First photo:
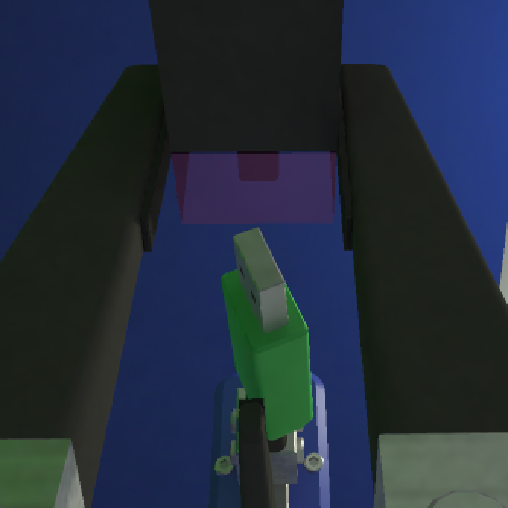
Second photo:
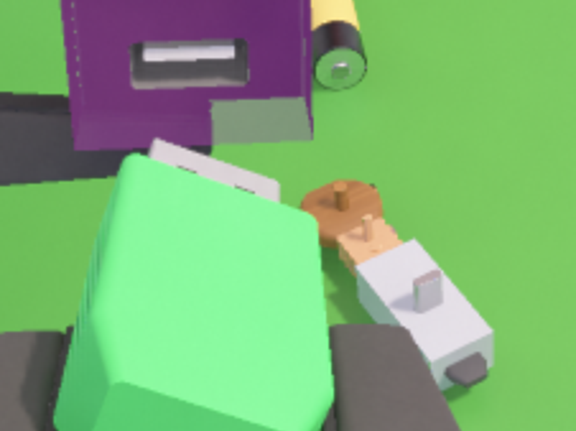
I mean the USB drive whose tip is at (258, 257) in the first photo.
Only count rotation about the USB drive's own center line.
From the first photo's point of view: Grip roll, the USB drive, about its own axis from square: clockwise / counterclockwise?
Counterclockwise
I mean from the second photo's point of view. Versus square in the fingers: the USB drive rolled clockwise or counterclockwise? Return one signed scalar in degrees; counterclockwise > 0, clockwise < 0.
-21
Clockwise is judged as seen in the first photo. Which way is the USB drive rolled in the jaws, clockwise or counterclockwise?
Counterclockwise
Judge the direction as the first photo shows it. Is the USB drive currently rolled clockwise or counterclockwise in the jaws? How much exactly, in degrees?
Counterclockwise, 21°
